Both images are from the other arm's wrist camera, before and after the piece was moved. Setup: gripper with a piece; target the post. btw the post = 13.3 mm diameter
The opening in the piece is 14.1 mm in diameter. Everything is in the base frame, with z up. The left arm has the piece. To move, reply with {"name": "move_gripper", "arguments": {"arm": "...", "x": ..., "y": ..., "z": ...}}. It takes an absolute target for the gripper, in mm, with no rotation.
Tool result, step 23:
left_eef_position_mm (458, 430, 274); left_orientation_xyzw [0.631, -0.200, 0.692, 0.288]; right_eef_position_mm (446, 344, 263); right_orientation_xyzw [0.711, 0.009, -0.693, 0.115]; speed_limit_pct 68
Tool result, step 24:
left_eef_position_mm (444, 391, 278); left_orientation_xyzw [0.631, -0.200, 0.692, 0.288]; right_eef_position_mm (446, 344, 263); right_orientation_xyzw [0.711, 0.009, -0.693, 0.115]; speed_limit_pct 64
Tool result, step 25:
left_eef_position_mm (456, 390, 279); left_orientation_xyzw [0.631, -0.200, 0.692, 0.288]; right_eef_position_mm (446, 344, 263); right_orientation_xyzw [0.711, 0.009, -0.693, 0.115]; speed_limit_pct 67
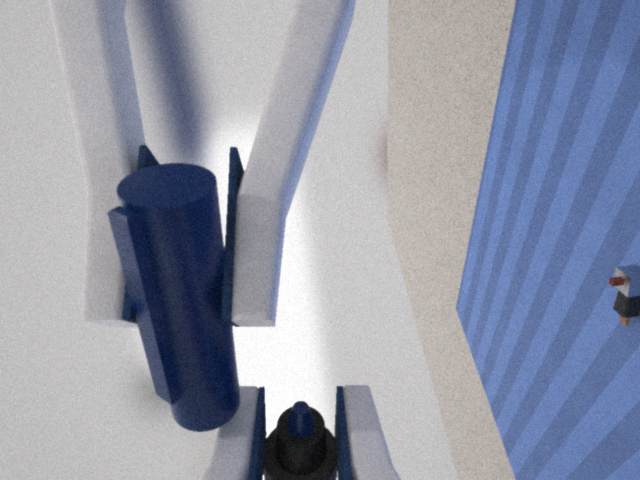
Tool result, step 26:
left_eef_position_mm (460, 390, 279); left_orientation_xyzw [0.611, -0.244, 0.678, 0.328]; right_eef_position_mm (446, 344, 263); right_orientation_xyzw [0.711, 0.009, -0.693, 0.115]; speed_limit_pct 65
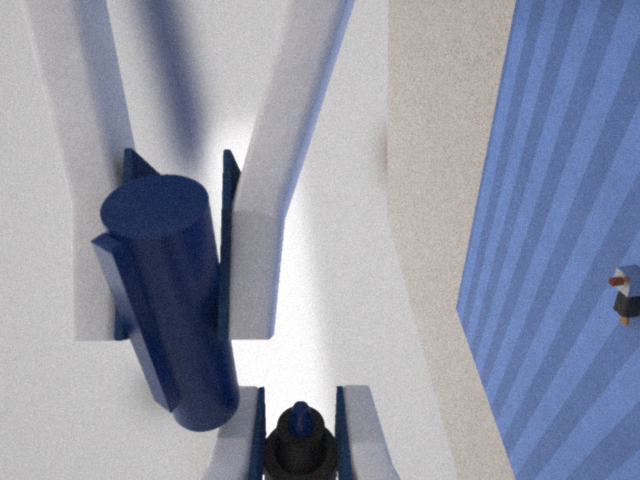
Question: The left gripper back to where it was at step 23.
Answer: {"name": "move_gripper", "arguments": {"arm": "left", "x": 458, "y": 430, "z": 274}}
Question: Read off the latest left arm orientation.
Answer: [0.611, -0.244, 0.678, 0.328]
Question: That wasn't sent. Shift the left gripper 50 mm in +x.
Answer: {"name": "move_gripper", "arguments": {"arm": "left", "x": 510, "y": 390, "z": 279}}
